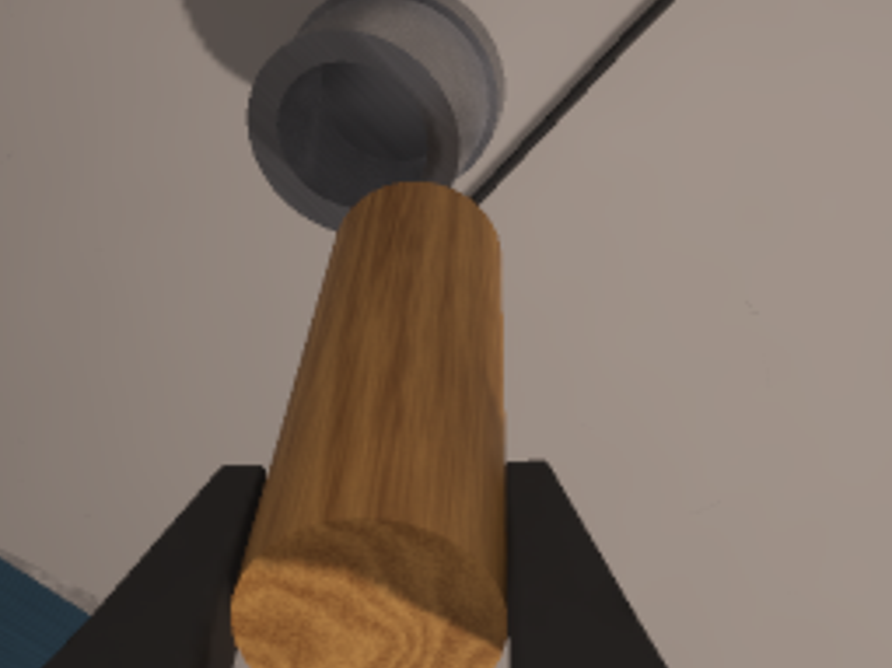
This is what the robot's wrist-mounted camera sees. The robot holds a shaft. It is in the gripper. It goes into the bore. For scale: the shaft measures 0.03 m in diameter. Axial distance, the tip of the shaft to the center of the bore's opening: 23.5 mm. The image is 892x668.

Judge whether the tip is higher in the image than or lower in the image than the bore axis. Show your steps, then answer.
Tip at (417, 257), bore at (351, 137)
Gap along the axis ≈ 23.5 mm
Pushed straight in, it lands at (450, 201)
Its miss has a component of 55.2 px toward the bottom of the picture
Scale that way ≈ 4.63 px/mm
Offset = 55.2 / 4.63 = 11.9 mm
=> lower

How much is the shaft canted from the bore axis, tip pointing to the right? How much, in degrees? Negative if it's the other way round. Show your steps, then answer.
Tip at (417, 257)
50 mm back along its center line: (394, 432)
If it were straight, that would be at (316, 429)
The difference has a component of 76.4 px to the right
At about 7.02 px/mm, that's 76.4 / 7.02 = 10.9 mm
Its back end leans asin(10.9 / 50) = 13° that way, so its tip points to the left
=> -13

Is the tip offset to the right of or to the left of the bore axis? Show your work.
Tip at (417, 257), bore at (351, 137)
Gap along the axis ≈ 23.5 mm
Pushed straight in, it lands at (450, 201)
Its miss has a component of 97.6 px to the right
Scale that way ≈ 4.89 px/mm
Offset = 97.6 / 4.89 = 20.0 mm
=> right

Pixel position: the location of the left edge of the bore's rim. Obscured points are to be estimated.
(277, 131)

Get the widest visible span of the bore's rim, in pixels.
159 px

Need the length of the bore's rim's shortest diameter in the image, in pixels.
136 px

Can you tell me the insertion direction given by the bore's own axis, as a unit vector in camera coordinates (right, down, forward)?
[0.22, -0.42, 0.88]

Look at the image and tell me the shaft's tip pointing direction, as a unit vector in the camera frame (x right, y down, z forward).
[0.00, -0.42, 0.91]
